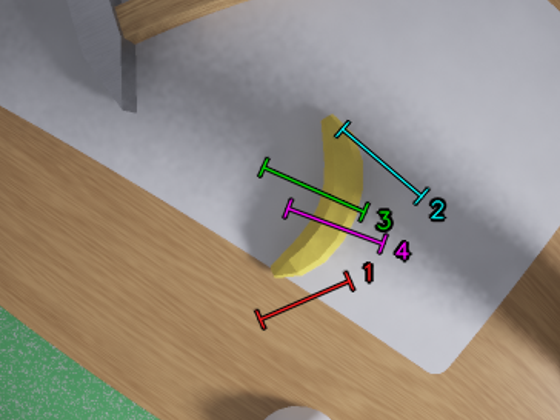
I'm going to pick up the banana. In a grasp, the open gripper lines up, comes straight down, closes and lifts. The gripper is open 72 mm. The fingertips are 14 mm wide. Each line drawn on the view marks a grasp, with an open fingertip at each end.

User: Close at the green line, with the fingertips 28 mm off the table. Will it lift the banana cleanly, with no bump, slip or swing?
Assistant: No.
